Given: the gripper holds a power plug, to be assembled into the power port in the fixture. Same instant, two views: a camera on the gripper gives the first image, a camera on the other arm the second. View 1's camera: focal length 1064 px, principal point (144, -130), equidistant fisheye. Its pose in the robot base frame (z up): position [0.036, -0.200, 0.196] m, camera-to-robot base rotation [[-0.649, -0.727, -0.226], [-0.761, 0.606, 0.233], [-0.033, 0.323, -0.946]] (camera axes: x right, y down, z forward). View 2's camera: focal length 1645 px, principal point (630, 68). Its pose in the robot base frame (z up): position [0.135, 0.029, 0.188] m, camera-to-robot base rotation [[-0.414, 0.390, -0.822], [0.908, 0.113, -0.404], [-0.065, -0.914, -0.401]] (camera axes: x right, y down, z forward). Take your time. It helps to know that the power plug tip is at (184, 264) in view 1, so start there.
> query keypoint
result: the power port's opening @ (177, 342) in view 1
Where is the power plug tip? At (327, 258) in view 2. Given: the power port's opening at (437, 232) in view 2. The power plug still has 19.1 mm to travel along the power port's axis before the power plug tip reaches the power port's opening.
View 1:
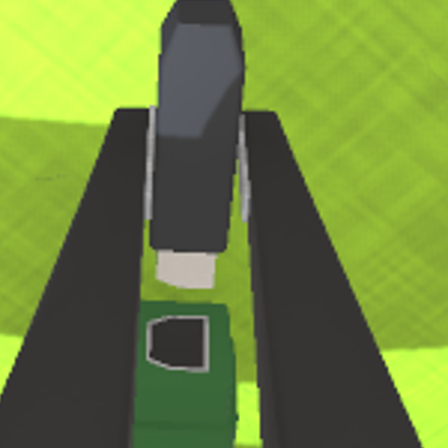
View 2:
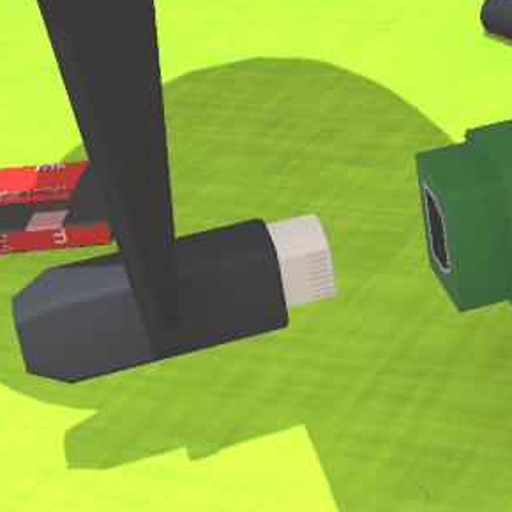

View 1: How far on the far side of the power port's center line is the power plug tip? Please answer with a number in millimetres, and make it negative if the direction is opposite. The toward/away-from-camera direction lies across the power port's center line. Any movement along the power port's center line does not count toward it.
-0.2
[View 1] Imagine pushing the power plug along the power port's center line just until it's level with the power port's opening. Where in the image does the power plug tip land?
(177, 342)
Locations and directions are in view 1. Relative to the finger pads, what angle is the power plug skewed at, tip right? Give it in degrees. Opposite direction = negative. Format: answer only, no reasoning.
-1
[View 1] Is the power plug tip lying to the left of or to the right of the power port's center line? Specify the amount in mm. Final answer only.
0.0 mm
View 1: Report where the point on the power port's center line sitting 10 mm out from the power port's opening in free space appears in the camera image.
(181, 302)
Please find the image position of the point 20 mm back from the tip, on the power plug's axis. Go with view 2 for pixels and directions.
(206, 288)
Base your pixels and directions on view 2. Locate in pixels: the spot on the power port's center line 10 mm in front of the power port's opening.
(380, 246)
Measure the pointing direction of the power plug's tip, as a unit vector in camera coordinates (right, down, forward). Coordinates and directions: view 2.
[0.92, -0.21, 0.33]
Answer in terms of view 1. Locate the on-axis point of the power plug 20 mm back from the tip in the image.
(192, 171)
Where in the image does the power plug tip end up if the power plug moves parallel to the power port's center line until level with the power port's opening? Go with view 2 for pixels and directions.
(437, 230)
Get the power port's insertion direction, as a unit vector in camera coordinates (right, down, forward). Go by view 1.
[-0.04, 0.95, 0.32]
